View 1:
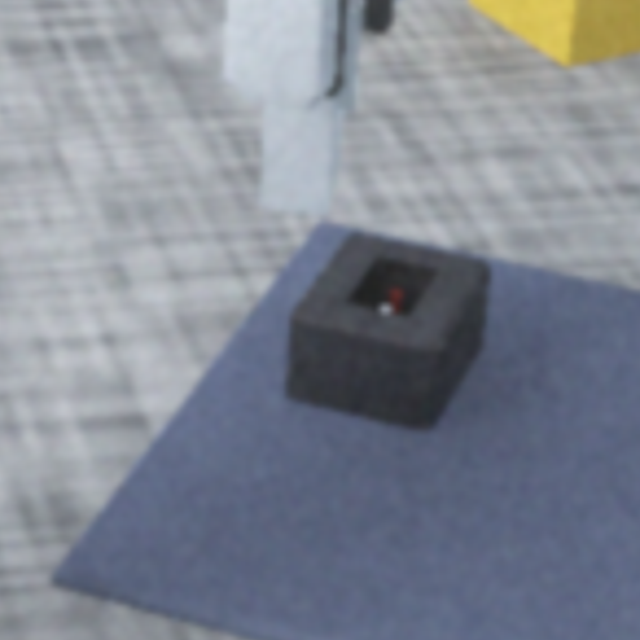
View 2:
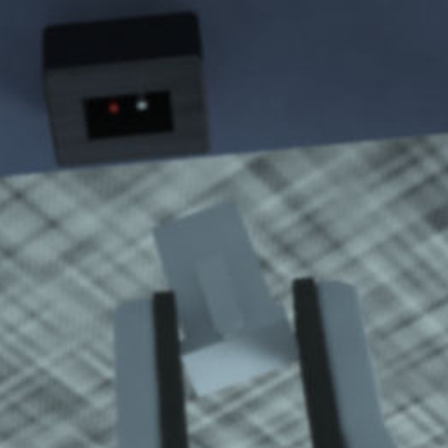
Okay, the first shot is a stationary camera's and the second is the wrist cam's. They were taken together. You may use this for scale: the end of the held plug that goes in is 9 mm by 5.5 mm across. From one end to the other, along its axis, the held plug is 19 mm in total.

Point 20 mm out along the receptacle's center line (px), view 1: x=410, y=77
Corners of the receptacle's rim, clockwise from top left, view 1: x=377, y=255, x=440, y=269, x=409, y=318, x=343, y=303
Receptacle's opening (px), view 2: x=128, y=115
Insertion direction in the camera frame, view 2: [-0.05, -0.62, 0.78]
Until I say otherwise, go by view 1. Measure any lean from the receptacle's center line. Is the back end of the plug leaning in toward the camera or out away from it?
toward
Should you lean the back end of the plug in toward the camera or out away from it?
away
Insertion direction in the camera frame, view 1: [-0.01, 0.89, 0.45]
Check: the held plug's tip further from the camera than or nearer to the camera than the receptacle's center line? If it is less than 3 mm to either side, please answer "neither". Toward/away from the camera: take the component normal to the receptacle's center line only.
Nearer
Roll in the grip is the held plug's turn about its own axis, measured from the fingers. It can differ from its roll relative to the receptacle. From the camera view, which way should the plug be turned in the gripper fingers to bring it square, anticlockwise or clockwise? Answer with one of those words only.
clockwise
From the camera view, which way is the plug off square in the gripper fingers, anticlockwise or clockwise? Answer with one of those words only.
anticlockwise
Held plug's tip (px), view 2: x=199, y=230
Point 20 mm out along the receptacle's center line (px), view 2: x=134, y=245
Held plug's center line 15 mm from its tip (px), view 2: x=233, y=330
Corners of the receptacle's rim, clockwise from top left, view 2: x=81, y=98, x=169, y=89, x=174, y=132, x=87, y=140
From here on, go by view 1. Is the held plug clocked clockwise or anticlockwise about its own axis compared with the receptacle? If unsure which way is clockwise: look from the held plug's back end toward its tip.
Anticlockwise
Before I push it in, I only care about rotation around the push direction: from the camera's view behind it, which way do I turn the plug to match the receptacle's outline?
Clockwise
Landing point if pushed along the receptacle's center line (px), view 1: x=293, y=301
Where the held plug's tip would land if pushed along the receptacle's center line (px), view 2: x=192, y=158
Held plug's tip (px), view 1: x=301, y=183
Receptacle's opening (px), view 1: x=392, y=286
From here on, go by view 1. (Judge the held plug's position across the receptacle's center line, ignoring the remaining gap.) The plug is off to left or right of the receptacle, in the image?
Left
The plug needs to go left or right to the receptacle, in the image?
Right
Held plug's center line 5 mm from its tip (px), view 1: x=303, y=134
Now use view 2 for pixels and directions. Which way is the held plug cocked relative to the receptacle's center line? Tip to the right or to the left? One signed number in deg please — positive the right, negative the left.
-9
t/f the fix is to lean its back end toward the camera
false
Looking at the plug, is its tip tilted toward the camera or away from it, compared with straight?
away
